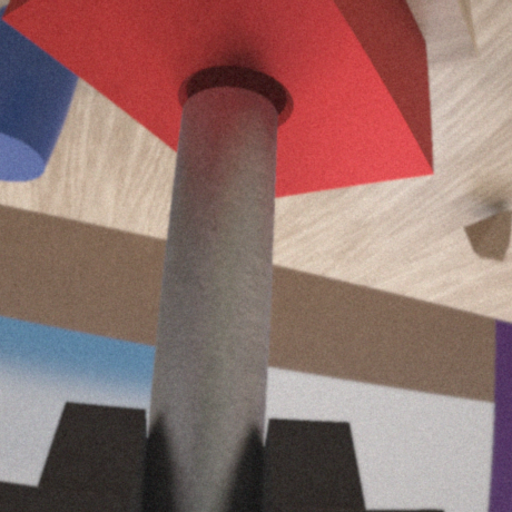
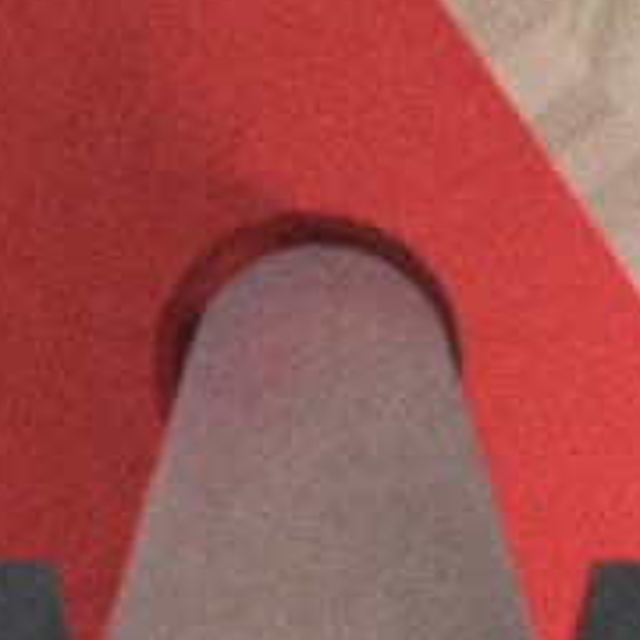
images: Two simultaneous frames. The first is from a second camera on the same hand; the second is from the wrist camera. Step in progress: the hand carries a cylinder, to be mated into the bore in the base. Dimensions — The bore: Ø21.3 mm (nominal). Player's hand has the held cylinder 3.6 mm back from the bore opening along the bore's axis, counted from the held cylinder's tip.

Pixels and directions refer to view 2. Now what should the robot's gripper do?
Tilt the cylinder's back end 3° right, pivoting on its tip. Move the cylinder 0.7 mm left. Then guide it straight in.

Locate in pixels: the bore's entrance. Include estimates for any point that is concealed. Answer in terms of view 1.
[235, 102]

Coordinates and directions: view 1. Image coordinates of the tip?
[229, 116]

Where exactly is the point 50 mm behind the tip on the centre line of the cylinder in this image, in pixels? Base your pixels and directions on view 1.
[211, 356]

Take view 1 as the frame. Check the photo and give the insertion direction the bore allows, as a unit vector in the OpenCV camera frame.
[0.12, -0.95, 0.29]

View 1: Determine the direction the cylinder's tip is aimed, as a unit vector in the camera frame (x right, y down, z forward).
[0.06, -0.95, 0.30]

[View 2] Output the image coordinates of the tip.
[319, 373]

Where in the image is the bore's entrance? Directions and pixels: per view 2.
[308, 365]

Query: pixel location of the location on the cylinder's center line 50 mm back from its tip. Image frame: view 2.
[319, 600]

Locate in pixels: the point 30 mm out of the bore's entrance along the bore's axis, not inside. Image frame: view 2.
[332, 465]

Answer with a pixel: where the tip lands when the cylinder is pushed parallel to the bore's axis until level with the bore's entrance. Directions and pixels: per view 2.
[317, 363]

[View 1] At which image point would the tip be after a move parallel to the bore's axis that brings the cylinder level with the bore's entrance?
[232, 102]
